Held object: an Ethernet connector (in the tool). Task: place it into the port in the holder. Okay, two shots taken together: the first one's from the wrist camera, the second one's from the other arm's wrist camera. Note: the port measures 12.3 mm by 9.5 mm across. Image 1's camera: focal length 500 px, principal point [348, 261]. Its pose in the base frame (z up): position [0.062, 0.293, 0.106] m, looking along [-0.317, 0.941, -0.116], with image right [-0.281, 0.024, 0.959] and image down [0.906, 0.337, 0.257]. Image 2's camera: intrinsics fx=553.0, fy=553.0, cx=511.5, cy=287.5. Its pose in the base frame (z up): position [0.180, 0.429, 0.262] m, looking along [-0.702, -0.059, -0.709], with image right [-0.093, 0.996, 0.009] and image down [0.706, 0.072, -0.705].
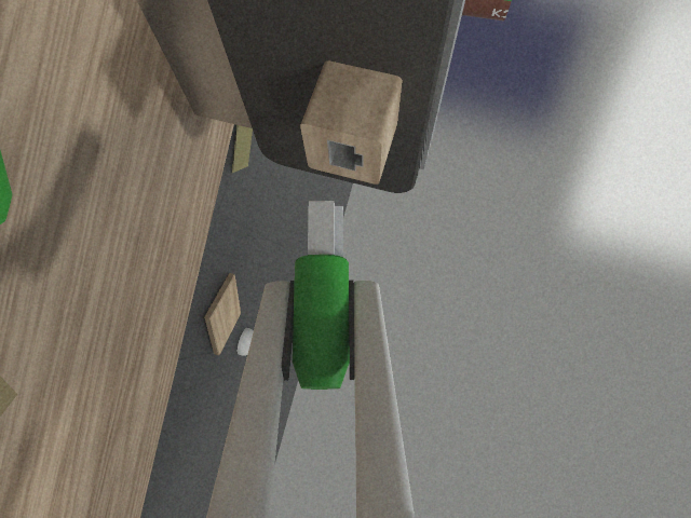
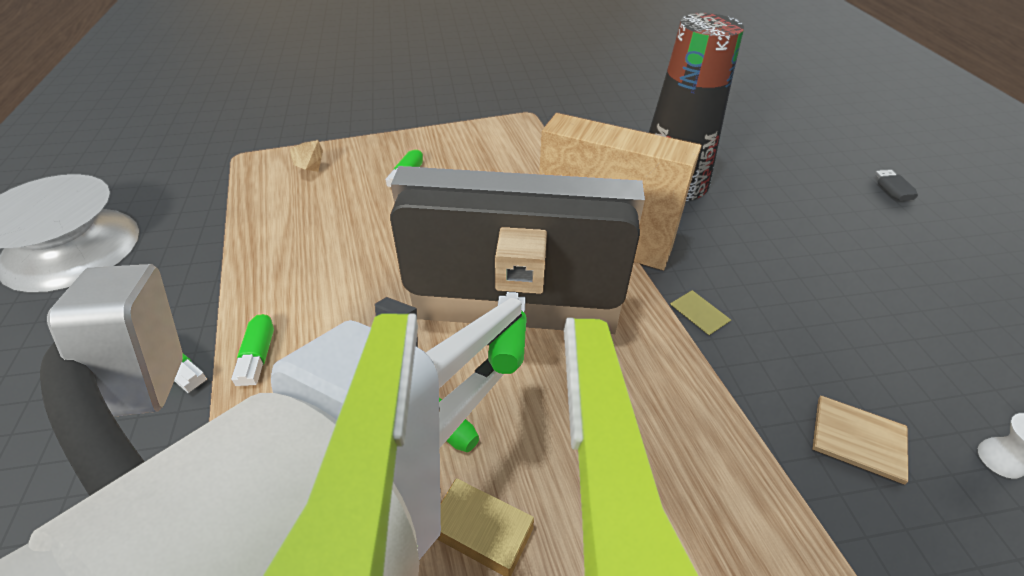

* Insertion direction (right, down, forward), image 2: [0.09, -0.71, 0.70]
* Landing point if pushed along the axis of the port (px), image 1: [342, 152]
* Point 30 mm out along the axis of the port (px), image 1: [309, 251]
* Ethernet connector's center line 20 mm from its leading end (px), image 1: [321, 281]
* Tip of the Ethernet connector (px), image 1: [322, 209]
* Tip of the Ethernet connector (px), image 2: [511, 302]
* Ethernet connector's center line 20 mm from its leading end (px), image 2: [509, 326]
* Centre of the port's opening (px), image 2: [519, 275]
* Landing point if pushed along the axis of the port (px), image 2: [515, 275]
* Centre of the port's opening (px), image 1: [342, 156]
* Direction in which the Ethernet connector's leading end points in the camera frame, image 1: [-0.01, -0.95, 0.31]
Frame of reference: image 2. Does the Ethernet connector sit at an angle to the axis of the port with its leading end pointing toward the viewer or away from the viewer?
Away
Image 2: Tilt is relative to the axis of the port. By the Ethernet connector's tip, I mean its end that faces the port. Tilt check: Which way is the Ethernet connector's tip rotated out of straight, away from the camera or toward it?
The tip is rotated 17° away from the camera.
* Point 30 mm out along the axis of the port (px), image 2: [513, 322]
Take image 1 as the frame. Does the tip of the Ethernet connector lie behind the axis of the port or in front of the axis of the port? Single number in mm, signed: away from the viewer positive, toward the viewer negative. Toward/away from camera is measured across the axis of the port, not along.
-1.9
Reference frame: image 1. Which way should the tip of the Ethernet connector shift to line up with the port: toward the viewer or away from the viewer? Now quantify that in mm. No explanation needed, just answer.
1.9 mm away
